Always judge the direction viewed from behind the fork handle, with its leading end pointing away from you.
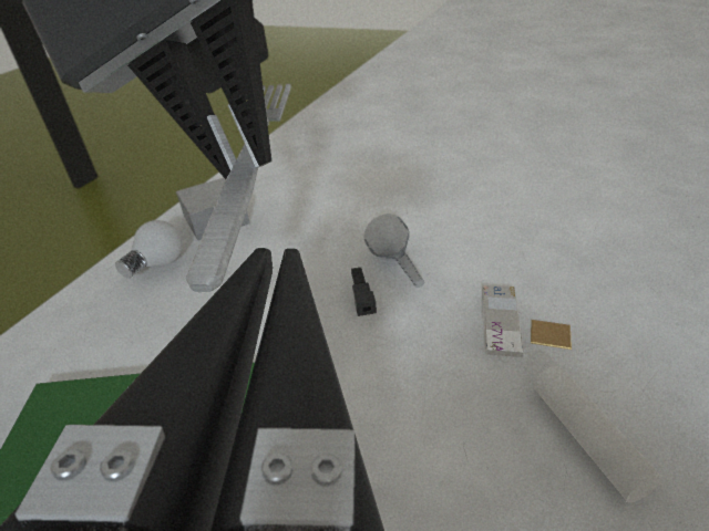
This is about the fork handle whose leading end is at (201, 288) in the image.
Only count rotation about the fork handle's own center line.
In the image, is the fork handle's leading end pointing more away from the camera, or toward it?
Toward
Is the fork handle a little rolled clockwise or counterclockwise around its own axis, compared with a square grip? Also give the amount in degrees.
Counterclockwise, 24.5°
